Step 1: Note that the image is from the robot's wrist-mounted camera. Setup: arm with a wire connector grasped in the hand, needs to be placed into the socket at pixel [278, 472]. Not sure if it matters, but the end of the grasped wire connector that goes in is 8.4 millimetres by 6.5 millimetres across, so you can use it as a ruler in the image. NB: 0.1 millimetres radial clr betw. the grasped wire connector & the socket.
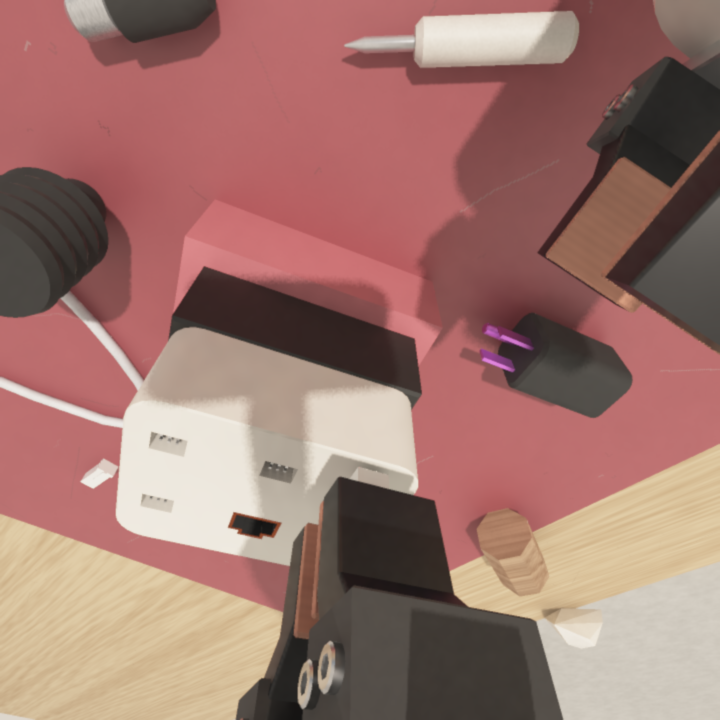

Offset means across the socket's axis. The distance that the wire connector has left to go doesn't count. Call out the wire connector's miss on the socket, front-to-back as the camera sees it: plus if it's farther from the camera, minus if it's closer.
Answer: -3 mm

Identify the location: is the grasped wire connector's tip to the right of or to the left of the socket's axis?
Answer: Right

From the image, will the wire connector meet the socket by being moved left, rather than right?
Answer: Yes

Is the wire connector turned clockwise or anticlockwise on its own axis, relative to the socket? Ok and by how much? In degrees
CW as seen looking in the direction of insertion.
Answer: Clockwise, 2.0°

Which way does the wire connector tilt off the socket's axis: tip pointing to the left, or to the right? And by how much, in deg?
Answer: Left, 1.4°

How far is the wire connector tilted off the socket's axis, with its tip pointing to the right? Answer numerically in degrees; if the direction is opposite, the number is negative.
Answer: -1.4

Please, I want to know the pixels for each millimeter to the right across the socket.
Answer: 3.9

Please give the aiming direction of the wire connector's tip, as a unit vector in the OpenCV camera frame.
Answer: [0.00, -0.65, 0.76]

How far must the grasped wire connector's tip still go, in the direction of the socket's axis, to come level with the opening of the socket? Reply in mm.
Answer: 1 mm

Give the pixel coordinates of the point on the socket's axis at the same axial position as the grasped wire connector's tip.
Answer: [277, 476]

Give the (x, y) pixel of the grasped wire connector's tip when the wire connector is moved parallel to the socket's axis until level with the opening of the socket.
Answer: [368, 473]
